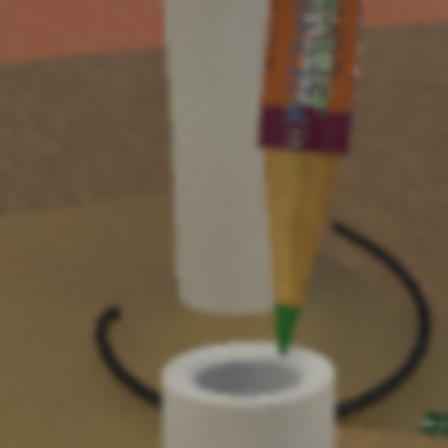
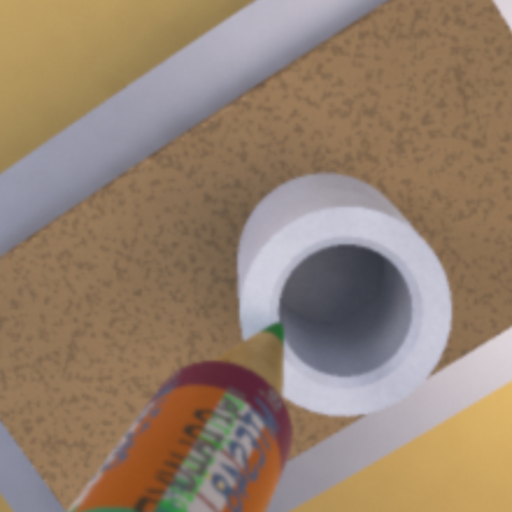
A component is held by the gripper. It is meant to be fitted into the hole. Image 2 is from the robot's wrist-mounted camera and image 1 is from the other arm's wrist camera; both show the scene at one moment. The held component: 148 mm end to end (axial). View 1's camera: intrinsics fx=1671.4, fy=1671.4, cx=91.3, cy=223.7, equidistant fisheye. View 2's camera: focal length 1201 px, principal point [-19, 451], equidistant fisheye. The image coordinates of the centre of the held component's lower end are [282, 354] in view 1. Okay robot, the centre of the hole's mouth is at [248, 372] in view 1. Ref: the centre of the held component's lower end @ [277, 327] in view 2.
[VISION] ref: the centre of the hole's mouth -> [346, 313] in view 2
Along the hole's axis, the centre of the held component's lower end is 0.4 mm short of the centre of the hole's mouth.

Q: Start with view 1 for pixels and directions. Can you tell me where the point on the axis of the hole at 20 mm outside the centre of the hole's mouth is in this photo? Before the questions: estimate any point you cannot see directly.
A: [246, 274]
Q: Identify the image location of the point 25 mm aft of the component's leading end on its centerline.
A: [295, 229]
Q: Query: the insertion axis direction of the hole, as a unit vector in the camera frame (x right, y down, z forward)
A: [0.05, 0.96, 0.28]
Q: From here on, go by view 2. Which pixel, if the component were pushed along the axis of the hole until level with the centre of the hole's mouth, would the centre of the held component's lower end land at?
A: [277, 327]
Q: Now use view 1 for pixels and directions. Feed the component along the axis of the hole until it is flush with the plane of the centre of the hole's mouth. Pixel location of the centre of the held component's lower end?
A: [282, 356]
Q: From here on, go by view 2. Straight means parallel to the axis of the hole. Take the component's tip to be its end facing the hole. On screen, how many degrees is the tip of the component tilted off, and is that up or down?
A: 5.0°, up
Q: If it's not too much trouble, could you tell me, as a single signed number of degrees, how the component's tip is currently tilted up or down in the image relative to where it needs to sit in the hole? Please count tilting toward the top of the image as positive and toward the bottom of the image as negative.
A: +5.0°
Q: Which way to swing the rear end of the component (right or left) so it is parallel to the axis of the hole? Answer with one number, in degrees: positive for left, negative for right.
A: -12.0
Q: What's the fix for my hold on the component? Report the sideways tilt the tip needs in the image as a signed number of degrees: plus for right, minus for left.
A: -12.0°
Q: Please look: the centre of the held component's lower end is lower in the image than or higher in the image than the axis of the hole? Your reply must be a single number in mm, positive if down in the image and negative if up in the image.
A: 3
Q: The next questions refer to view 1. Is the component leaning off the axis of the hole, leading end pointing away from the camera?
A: no
